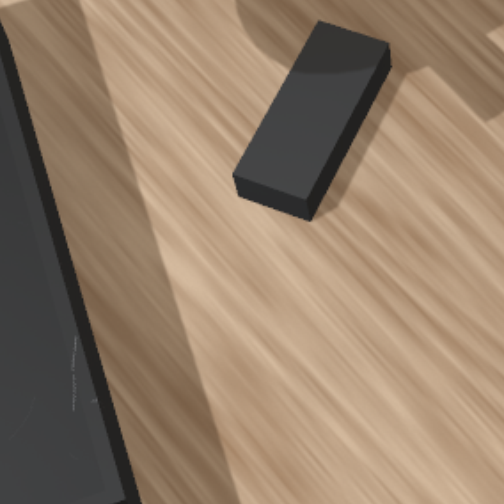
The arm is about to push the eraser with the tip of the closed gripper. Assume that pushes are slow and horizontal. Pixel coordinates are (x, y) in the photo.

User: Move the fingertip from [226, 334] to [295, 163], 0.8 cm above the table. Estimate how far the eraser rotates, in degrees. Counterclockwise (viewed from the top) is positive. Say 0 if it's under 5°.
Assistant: 0
